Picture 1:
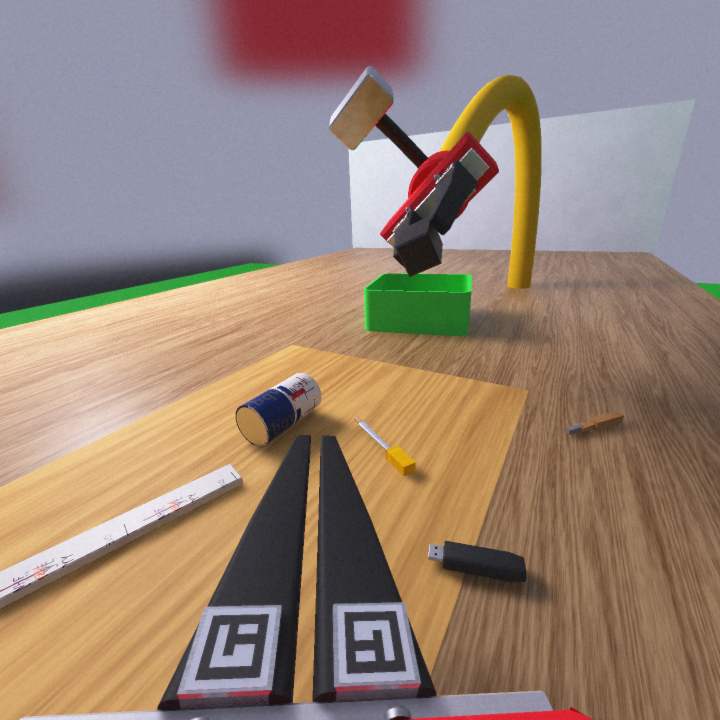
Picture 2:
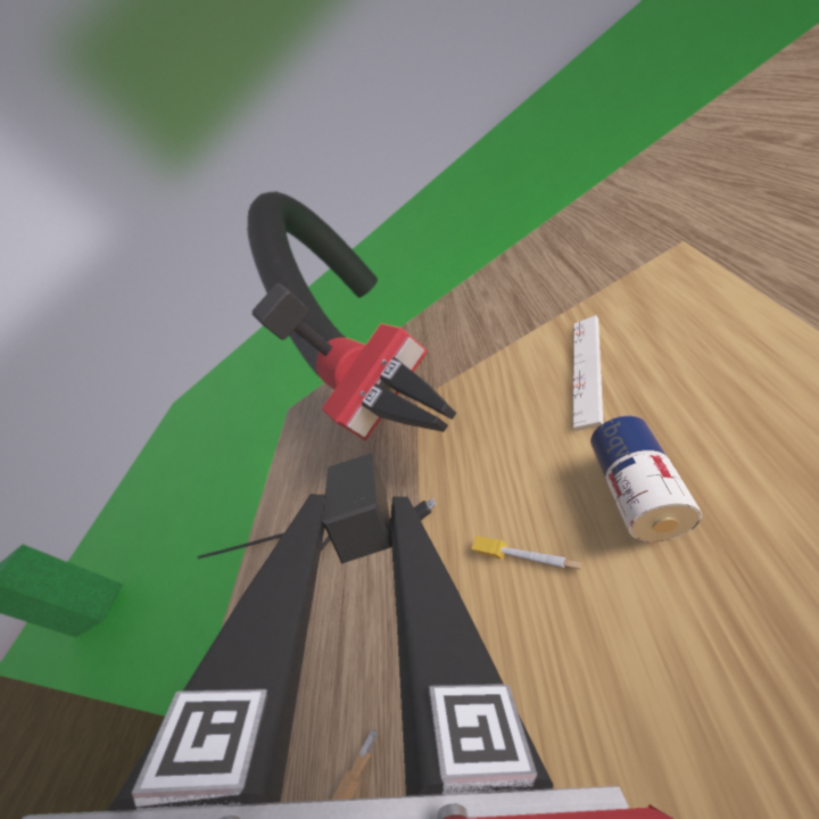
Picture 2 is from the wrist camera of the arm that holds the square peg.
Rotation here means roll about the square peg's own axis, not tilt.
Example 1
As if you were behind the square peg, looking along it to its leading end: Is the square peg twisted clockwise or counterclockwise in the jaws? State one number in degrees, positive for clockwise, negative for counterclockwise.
-21
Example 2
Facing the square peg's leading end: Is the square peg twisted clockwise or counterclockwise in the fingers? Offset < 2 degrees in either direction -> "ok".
Clockwise
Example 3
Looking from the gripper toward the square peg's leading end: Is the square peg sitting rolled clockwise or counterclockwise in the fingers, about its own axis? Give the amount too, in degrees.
21 degrees counterclockwise
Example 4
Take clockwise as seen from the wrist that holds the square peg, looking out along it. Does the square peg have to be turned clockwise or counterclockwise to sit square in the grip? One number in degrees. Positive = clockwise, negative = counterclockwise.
+21
